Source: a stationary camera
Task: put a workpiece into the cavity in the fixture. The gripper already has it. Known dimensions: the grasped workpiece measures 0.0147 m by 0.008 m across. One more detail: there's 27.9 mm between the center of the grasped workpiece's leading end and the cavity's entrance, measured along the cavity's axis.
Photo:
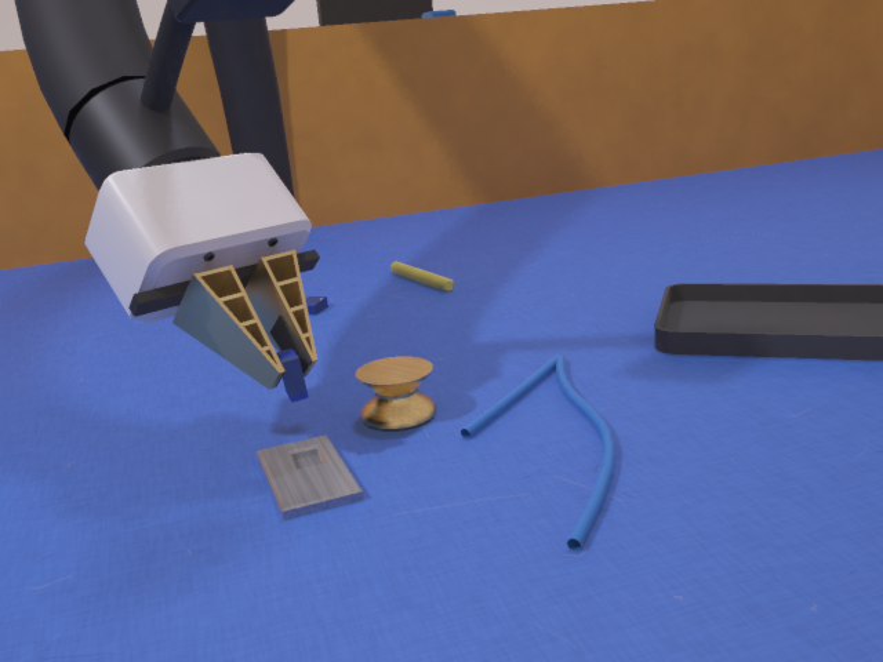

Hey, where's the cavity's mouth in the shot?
(307,456)
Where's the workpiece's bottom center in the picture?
(297,395)
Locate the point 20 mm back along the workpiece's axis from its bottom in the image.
(287,354)
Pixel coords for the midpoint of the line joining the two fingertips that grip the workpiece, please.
(293,374)
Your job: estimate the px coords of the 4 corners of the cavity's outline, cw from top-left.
(291,451), (315,445), (324,461), (299,467)
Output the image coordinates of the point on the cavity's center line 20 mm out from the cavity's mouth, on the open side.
(301,416)
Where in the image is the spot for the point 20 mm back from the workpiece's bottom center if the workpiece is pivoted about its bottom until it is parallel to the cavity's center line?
(291,354)
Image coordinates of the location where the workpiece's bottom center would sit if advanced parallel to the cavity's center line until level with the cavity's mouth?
(305,451)
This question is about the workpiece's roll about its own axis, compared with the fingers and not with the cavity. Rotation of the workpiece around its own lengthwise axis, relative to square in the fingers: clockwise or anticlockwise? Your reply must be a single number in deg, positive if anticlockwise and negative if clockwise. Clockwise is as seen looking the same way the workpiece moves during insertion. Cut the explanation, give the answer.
-28
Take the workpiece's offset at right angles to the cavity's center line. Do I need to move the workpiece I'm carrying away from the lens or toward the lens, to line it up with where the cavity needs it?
I need to move it toward the lens.
